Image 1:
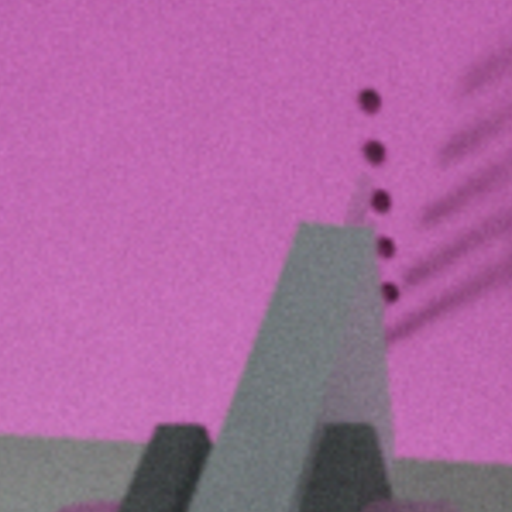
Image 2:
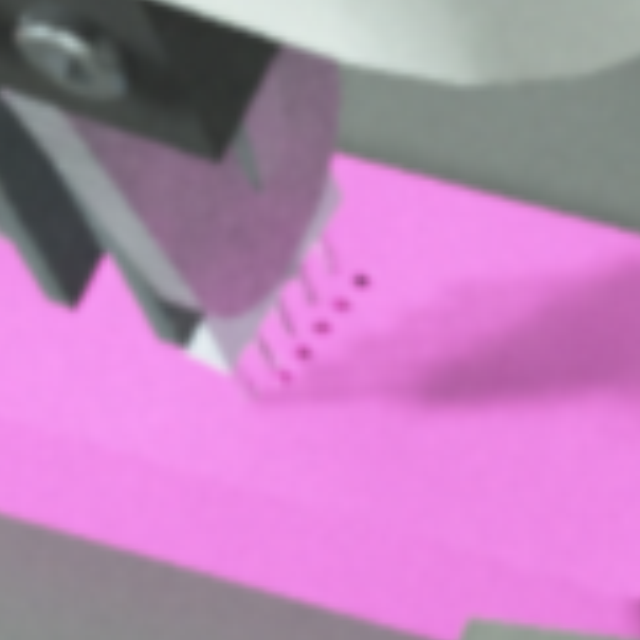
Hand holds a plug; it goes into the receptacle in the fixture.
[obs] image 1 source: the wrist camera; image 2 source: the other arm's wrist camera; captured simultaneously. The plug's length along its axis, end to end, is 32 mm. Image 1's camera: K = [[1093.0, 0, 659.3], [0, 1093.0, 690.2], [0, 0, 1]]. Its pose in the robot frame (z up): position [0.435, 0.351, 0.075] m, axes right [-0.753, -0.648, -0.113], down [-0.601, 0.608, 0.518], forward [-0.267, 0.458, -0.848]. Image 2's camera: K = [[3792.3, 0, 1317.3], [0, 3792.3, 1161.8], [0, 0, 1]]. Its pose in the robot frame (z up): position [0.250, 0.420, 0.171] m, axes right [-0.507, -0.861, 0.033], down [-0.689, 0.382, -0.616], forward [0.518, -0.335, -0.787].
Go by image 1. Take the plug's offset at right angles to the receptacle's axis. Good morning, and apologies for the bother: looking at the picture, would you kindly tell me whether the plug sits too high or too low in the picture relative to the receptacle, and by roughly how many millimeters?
Too low, by 3.0 mm
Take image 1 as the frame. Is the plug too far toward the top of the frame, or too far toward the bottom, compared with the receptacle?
Too far toward the bottom
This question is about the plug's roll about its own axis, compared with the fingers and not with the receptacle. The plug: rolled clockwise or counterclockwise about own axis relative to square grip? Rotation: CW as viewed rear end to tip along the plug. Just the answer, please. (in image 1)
Clockwise
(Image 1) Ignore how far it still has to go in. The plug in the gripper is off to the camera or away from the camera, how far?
Away from the camera, 1.4 mm.
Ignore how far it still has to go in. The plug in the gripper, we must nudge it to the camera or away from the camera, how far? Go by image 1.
To the camera, 1.4 mm.
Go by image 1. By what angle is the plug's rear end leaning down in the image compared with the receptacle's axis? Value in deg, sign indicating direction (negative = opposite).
+22
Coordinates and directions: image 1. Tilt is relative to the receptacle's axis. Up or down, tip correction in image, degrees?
Down 22°
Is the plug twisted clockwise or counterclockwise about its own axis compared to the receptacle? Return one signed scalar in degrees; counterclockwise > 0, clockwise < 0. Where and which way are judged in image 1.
-6
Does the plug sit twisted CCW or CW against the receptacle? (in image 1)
It sits twisted 6° CW.
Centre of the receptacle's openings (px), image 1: [380, 200]
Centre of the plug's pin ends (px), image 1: [374, 268]
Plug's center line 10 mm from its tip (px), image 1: [343, 374]
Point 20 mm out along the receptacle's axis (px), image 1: [223, 266]
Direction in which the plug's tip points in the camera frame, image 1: [0.00, -0.79, 0.61]
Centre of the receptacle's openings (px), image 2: [324, 326]
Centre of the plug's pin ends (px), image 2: [292, 332]
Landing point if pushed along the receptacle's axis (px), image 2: [298, 357]
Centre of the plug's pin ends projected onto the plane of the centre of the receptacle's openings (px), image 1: [386, 261]
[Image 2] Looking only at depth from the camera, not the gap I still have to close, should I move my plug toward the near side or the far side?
Toward the far side.
